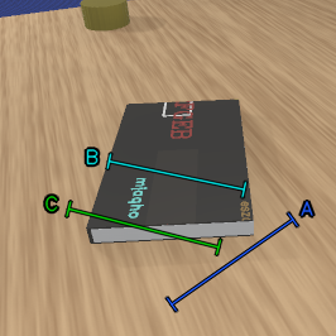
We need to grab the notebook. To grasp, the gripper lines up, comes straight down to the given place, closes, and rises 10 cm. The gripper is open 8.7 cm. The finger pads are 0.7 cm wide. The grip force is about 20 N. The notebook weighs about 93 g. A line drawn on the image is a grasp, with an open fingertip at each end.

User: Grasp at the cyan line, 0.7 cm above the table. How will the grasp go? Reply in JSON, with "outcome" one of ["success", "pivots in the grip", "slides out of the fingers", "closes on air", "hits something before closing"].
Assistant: {"outcome": "hits something before closing"}
